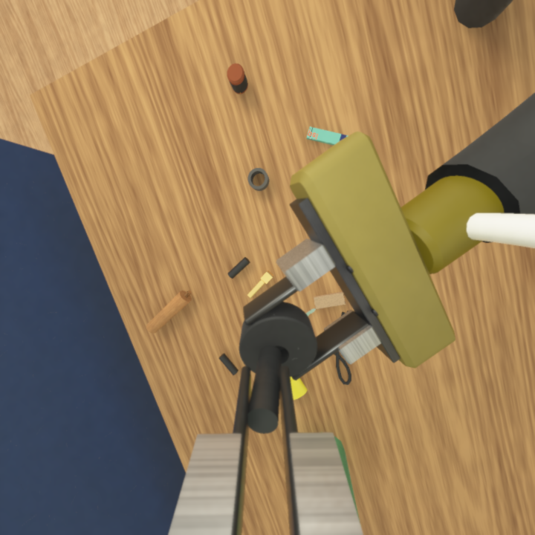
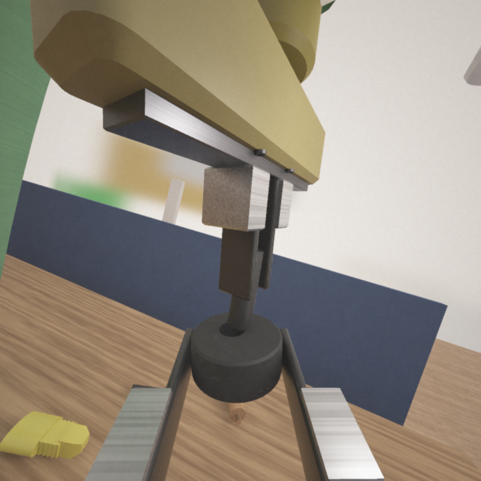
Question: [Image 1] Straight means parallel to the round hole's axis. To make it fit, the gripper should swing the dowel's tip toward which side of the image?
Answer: Left

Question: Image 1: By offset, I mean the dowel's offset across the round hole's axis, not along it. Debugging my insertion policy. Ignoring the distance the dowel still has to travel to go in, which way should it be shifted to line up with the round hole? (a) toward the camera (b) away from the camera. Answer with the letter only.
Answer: b

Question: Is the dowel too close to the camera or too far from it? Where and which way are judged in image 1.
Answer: Too close

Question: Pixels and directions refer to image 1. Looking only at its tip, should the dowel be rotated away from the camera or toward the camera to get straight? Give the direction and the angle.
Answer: Toward the camera, 6°

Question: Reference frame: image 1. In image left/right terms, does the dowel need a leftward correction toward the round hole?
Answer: No

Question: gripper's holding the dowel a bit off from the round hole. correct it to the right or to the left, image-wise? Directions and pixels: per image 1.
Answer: to the right

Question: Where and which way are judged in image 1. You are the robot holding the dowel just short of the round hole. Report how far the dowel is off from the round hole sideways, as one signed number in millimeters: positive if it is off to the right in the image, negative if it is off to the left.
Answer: -3.9 mm
